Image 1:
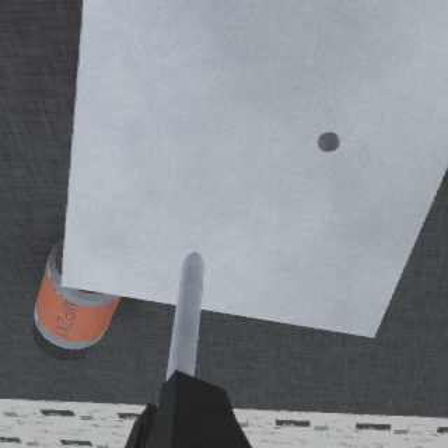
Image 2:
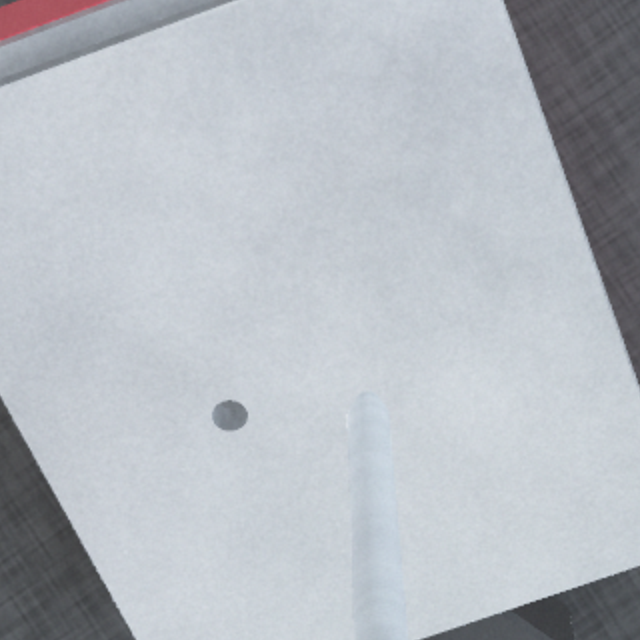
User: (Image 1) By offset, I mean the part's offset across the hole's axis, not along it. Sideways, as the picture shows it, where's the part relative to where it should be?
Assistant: Too far left
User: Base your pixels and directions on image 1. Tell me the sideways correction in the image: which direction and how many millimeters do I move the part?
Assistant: Right, 28.0 mm
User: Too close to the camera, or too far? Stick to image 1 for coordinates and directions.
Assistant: Too far.
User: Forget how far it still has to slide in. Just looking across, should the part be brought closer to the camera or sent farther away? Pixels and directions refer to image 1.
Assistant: closer
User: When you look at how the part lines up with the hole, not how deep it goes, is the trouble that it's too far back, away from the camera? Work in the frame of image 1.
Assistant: Yes
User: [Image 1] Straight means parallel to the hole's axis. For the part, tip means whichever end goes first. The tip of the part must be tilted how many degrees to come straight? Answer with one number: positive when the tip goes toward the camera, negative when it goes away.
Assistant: +2°
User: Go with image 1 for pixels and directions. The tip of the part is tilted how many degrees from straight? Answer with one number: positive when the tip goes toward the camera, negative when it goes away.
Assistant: -2°
